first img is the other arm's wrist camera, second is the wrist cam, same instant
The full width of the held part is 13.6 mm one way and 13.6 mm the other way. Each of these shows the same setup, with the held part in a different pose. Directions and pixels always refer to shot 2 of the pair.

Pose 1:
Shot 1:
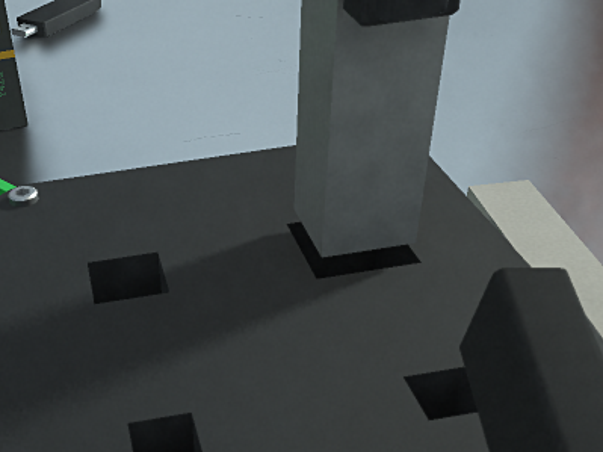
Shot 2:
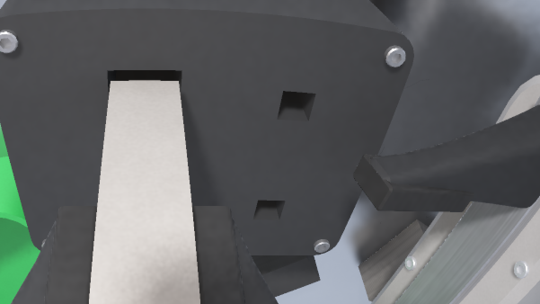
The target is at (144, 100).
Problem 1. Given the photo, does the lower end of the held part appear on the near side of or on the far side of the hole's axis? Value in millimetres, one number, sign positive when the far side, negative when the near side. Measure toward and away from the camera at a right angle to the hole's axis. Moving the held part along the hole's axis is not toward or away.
0.0

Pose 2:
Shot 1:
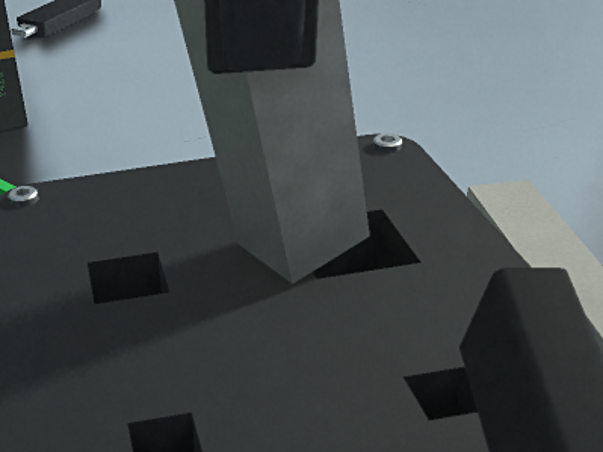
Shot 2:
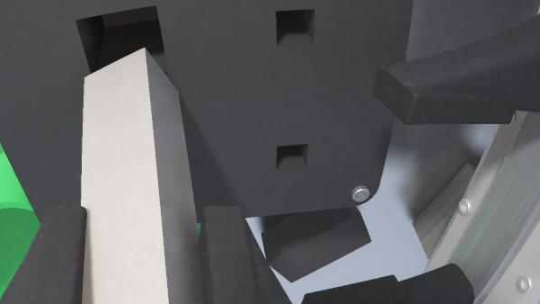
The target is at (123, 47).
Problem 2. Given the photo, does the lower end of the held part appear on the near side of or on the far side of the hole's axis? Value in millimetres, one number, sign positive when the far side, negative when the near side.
7.3

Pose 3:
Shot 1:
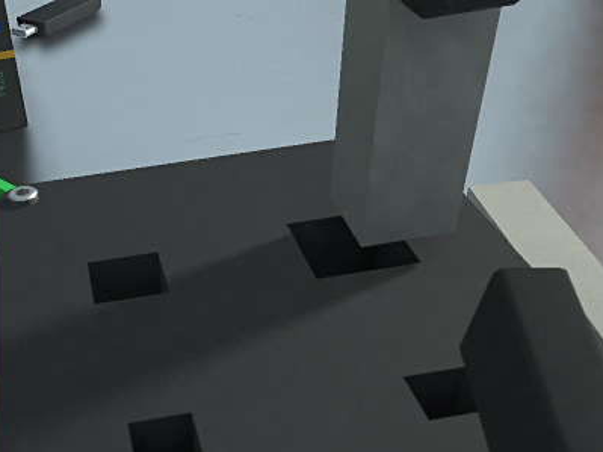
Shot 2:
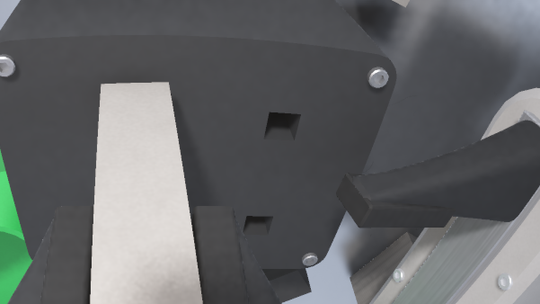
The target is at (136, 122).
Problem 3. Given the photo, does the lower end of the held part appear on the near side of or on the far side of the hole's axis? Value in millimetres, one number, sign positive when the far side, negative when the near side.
-5.6

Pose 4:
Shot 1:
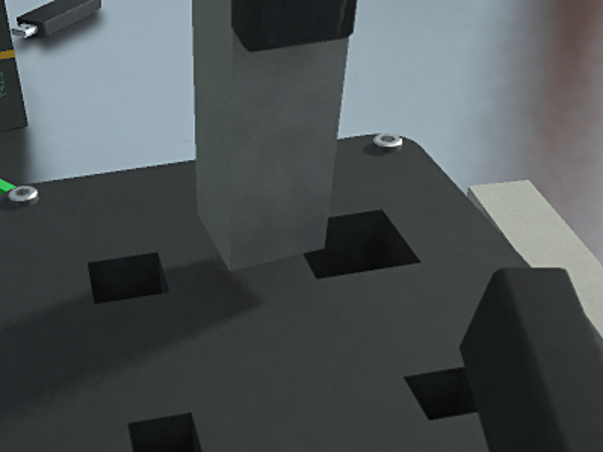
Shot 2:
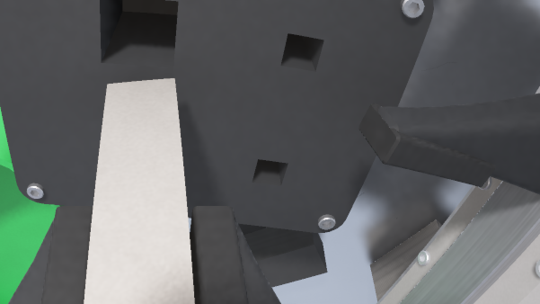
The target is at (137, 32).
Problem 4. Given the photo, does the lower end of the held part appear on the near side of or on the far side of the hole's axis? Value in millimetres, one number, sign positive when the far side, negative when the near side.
14.0

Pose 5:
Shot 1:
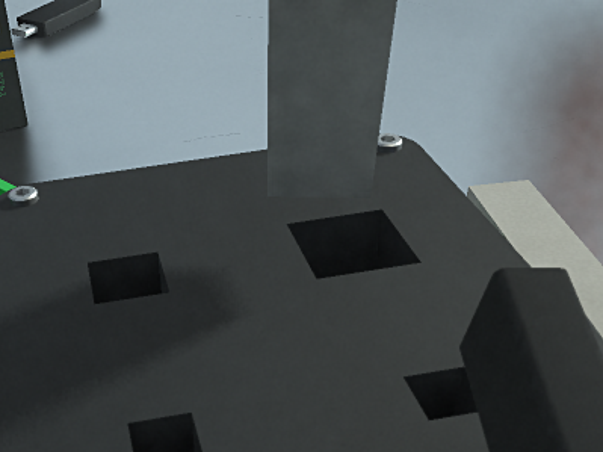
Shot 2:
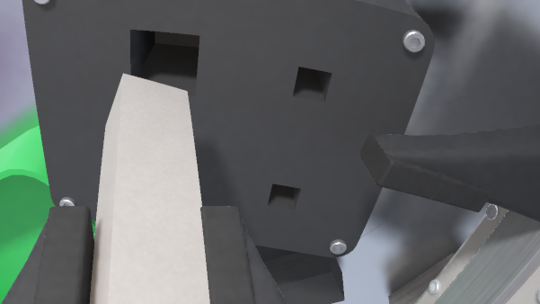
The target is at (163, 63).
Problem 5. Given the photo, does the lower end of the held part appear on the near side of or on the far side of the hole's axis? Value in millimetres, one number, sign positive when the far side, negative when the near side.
5.3

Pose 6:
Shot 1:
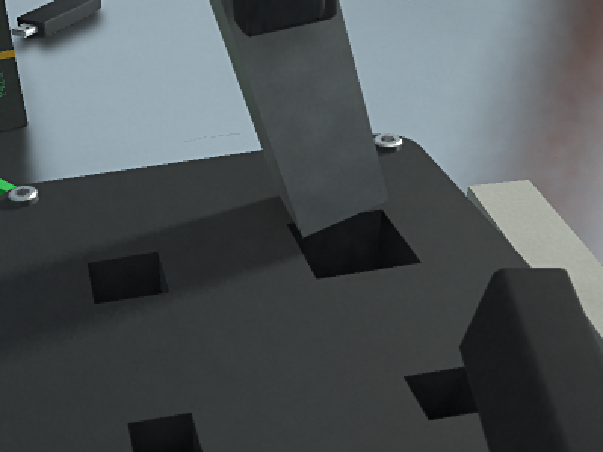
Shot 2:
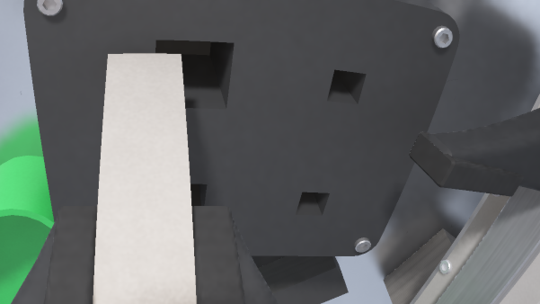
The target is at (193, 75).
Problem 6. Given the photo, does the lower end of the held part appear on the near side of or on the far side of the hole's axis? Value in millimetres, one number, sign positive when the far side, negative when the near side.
-1.3
